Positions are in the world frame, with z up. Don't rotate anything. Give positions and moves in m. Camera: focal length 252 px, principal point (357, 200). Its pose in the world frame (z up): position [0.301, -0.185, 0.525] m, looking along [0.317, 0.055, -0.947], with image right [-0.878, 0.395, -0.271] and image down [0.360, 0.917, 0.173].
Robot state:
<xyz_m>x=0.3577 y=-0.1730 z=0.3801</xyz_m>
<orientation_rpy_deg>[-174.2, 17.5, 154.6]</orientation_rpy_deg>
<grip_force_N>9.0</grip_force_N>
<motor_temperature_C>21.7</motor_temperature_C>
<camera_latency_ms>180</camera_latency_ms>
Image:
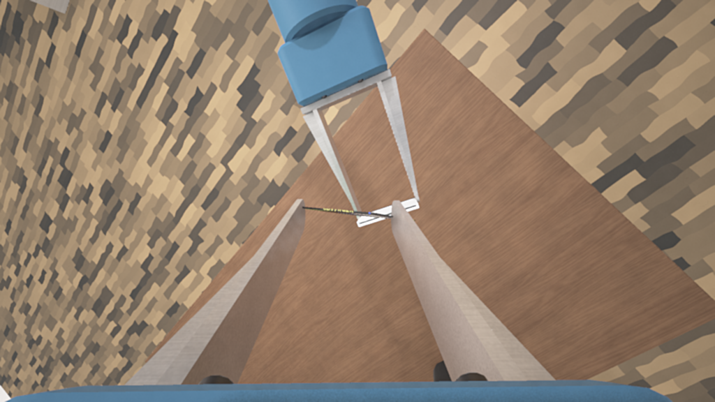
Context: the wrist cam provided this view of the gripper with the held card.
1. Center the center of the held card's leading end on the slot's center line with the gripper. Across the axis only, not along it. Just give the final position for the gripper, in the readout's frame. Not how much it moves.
x=0.3561 y=-0.1713 z=0.3799
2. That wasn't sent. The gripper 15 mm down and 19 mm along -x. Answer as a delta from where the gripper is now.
x=-0.0190 y=0.0000 z=-0.0150
